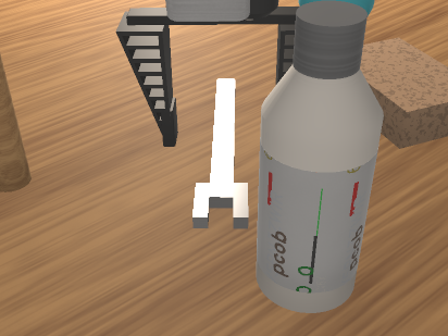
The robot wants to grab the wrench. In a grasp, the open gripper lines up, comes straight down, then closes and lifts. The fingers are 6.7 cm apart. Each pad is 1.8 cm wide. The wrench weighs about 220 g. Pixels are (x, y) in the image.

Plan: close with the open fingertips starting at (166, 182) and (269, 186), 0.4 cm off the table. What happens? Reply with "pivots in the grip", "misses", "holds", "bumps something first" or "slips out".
holds
